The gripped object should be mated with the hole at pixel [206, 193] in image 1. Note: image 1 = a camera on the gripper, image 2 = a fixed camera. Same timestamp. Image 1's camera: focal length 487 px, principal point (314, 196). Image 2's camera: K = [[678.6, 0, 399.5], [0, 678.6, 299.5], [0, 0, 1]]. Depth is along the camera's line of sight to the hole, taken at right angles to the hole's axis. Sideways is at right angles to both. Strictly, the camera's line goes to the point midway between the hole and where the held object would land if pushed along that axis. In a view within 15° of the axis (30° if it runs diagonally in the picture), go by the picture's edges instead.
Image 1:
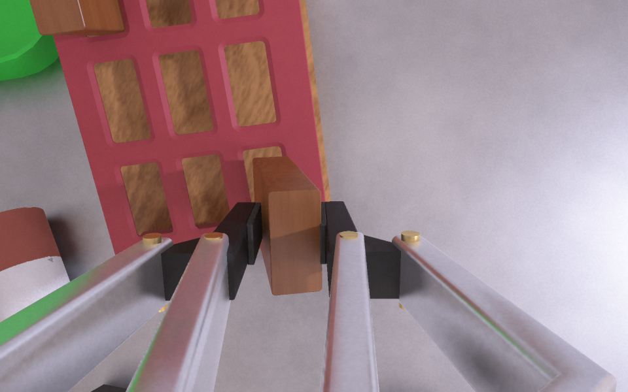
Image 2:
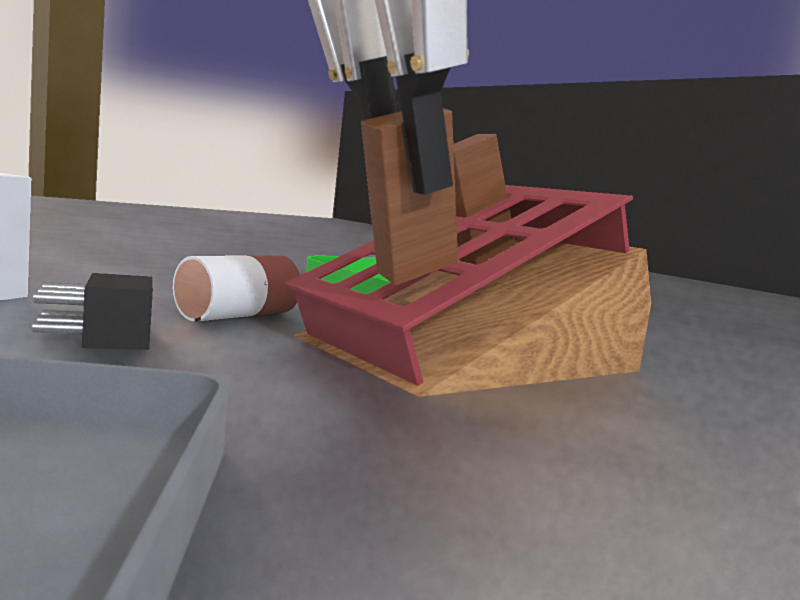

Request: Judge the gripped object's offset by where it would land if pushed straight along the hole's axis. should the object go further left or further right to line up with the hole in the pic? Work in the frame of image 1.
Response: further left

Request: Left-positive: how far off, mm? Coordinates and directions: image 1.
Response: -25.2 mm

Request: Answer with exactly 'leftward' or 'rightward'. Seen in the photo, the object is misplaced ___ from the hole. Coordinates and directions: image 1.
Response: rightward

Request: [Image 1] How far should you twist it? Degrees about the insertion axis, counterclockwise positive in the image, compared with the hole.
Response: +6.8

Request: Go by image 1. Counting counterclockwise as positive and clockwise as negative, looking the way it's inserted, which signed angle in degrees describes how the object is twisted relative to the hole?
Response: -6.8°

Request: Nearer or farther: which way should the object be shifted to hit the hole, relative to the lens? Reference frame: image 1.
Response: Farther

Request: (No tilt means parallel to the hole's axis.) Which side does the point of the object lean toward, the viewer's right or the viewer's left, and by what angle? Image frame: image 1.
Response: The viewer's left, 7.1°

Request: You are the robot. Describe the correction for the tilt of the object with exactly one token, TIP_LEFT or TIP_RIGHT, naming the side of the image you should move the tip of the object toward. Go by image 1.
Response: TIP_RIGHT

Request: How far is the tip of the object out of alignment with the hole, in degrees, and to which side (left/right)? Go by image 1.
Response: 7.1 degrees, left

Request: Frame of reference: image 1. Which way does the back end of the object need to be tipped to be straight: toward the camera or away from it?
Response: The back end needs to be tipped away from the camera.

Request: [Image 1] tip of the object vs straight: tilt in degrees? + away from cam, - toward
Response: +8.2°
